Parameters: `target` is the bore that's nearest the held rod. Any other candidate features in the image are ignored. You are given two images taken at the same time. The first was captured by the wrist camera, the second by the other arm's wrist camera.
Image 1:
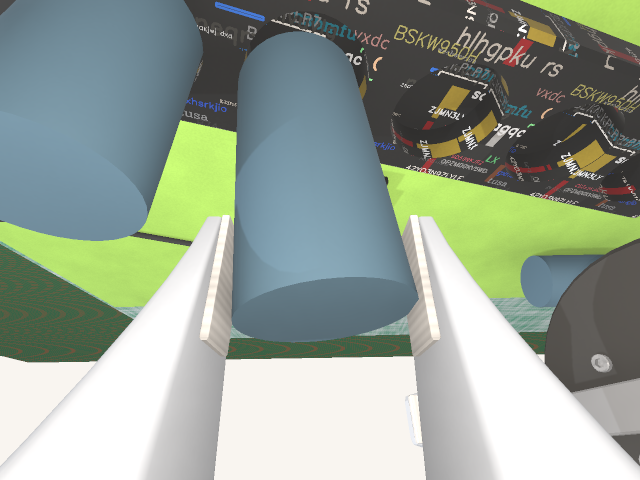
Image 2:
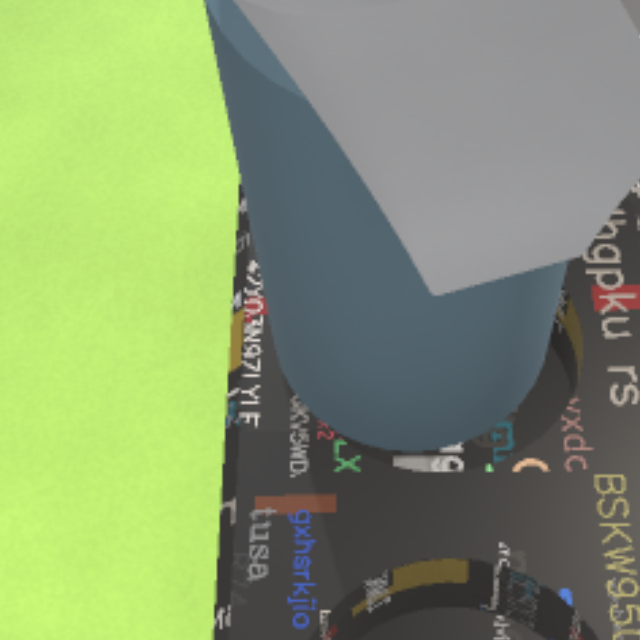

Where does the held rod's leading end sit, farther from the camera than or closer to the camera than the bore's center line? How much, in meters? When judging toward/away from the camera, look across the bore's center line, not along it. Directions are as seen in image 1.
Farther, 0.0028 m

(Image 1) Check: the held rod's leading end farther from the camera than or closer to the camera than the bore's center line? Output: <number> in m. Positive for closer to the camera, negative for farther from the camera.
-0.0028

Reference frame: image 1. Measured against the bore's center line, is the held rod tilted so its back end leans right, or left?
Right

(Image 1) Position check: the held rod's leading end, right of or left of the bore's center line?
Left

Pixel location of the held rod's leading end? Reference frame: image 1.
(298, 93)

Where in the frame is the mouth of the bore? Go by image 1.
(306, 80)

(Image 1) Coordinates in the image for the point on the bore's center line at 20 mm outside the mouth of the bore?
(305, 131)

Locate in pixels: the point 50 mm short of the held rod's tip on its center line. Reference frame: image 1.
(318, 255)

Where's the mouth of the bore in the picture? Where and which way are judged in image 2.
(438, 342)

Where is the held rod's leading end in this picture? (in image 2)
(410, 322)

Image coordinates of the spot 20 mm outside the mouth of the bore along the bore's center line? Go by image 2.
(437, 239)

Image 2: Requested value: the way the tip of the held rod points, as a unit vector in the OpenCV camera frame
[0.03, 0.44, 0.90]

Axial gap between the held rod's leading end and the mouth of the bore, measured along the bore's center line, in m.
0.0019 m

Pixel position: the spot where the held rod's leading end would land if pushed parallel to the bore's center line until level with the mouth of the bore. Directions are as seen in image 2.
(411, 331)

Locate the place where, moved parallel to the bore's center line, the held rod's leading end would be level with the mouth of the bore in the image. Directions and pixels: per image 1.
(298, 89)

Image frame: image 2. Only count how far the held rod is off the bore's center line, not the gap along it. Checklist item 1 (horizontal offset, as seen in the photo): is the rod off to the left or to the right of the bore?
Left

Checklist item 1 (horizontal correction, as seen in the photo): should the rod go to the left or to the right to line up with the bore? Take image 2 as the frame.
Right

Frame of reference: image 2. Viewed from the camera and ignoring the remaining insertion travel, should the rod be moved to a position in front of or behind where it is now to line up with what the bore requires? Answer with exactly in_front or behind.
in_front

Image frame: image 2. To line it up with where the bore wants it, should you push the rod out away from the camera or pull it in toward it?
Pull in

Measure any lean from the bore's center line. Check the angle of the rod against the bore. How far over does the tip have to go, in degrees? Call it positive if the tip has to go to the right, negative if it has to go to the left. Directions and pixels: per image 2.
+1.6°
